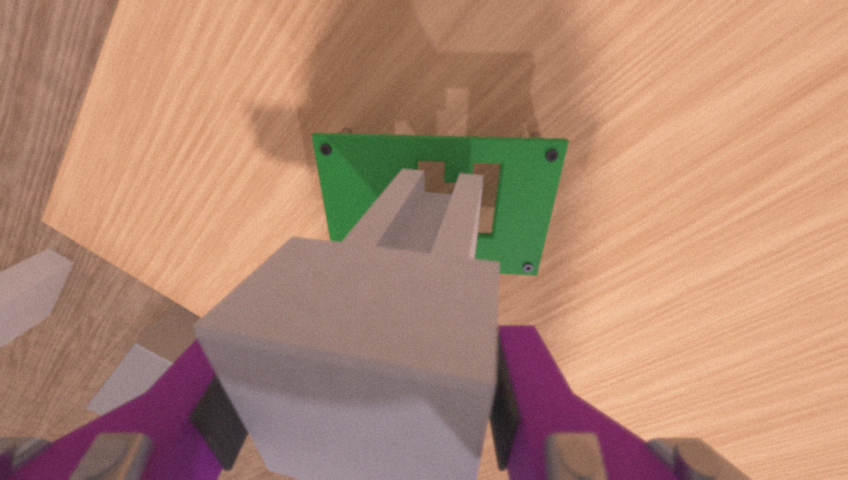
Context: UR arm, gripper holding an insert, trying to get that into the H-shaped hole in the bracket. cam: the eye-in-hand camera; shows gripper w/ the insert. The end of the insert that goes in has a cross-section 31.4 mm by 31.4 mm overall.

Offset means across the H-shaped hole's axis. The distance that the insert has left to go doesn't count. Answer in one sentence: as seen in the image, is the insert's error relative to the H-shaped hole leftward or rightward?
Its error is leftward.
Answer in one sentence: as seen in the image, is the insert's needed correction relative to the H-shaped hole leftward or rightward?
Its needed correction is rightward.
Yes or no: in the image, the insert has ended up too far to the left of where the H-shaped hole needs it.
Yes
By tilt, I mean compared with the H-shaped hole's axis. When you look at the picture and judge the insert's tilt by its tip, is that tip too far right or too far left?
The tip is too far right.
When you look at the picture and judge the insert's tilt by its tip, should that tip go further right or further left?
The tip should go further left.
